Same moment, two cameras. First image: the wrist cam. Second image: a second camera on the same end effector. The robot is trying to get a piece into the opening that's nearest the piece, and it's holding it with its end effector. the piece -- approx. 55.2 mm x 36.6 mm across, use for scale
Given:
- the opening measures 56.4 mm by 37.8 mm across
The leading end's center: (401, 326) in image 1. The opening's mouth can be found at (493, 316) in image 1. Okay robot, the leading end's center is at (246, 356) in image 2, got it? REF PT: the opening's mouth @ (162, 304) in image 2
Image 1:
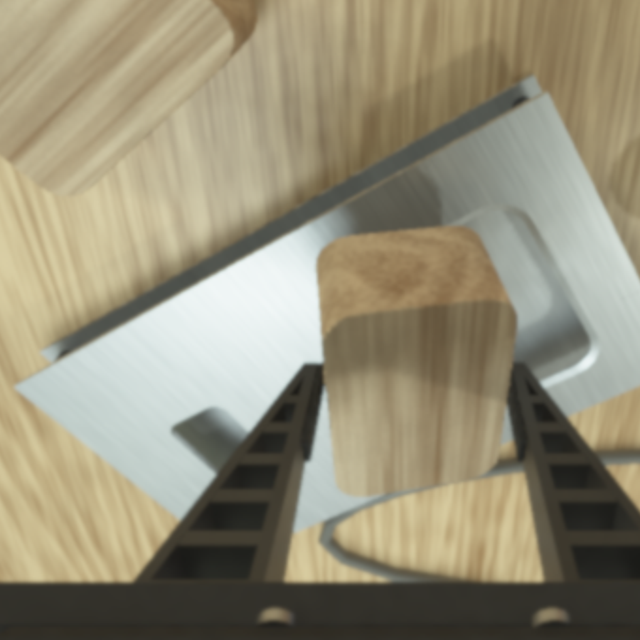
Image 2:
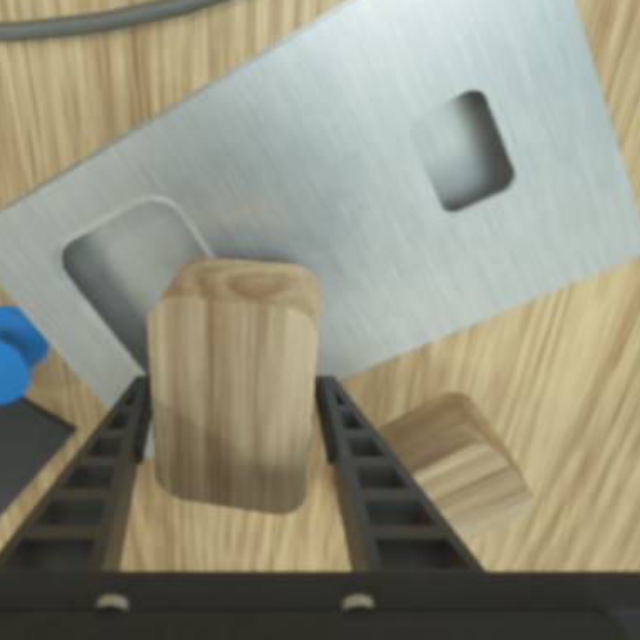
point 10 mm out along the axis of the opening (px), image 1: (499, 342)
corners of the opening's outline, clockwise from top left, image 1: (374, 271), (511, 200), (601, 357), (478, 411)
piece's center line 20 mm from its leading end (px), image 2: (232, 403)
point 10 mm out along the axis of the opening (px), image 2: (155, 324)
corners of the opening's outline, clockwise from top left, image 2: (47, 255), (162, 191), (269, 350), (161, 397)
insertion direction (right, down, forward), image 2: [0.04, -0.42, 0.91]
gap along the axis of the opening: 13 mm
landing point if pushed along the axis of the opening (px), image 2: (247, 329)
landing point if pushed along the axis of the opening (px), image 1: (400, 294)

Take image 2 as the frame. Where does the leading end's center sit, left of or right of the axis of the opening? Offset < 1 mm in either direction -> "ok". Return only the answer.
right

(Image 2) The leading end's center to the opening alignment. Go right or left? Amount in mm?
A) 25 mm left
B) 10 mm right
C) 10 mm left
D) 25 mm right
A

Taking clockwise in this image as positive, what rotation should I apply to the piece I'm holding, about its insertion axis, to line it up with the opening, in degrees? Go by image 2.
-30°

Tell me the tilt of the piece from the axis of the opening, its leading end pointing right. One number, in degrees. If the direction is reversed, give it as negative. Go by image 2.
9

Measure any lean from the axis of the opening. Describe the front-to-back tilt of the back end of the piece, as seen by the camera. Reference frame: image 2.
Leaning toward the camera

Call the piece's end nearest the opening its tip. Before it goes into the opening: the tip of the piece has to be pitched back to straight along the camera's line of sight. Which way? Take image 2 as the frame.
Toward the lens

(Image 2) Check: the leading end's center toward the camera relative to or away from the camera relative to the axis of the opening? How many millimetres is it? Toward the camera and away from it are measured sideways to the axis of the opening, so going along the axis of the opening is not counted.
away, 4 mm

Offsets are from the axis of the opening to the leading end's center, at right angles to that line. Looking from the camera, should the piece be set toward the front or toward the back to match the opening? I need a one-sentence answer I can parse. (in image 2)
It should be set toward the front.

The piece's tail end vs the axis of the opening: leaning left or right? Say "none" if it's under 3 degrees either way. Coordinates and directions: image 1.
right

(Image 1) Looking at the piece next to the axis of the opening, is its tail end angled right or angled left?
right
